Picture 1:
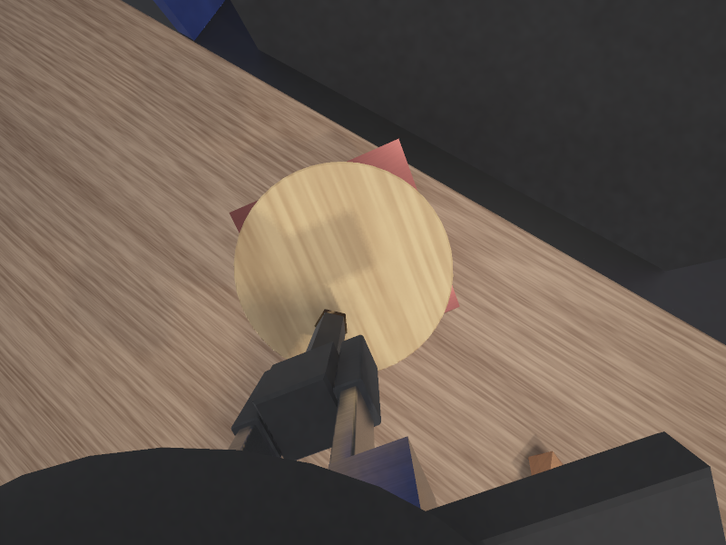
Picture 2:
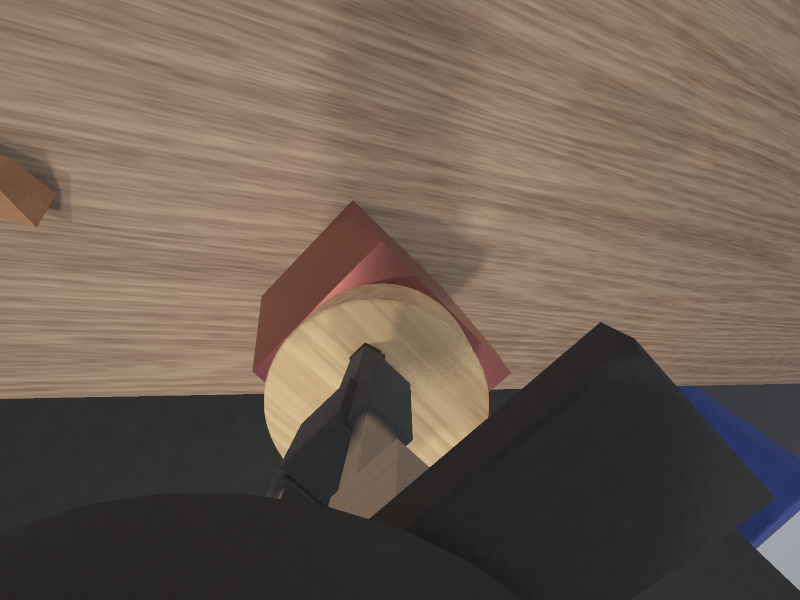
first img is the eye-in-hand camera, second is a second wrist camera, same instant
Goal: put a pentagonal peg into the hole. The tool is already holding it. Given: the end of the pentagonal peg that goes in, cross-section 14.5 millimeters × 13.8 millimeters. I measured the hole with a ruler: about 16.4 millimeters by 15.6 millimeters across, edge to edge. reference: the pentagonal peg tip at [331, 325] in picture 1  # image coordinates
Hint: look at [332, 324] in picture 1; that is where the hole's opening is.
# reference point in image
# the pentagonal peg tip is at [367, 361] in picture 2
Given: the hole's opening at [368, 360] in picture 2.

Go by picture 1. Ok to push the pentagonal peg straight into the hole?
Yes. It's lined up and straight, so slide it straight in.
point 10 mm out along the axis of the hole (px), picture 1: [329, 332]
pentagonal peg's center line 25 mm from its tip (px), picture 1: [325, 348]
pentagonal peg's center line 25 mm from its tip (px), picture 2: [361, 387]
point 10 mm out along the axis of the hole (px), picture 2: [365, 370]
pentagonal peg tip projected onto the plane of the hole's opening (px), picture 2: [368, 360]
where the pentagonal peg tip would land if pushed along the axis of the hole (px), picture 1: [332, 324]
